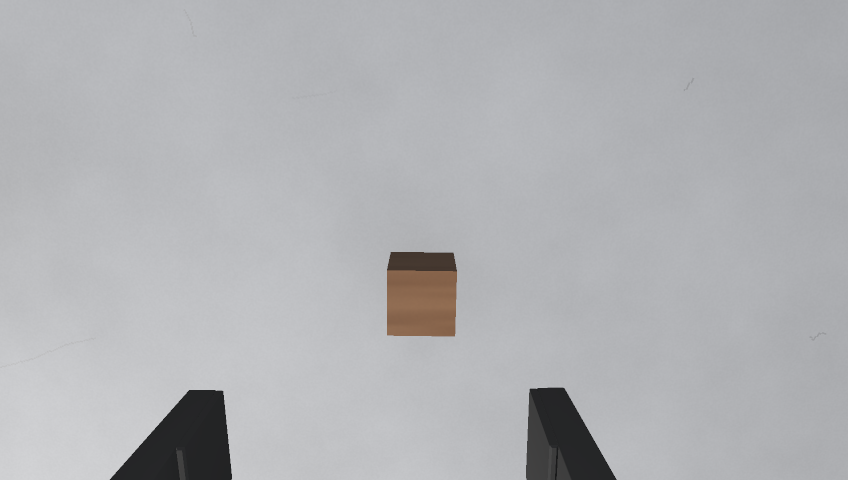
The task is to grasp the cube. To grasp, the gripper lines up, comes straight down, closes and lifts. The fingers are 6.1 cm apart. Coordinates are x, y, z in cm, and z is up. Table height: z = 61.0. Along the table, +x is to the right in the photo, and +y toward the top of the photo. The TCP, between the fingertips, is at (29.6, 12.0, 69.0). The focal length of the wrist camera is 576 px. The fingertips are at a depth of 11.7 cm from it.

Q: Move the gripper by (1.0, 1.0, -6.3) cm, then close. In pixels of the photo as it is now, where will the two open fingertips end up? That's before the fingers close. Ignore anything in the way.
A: (325, 287) and (525, 285)

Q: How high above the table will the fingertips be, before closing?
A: 1.6 cm

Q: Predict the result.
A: It's held firmly, and lifts cleanly.
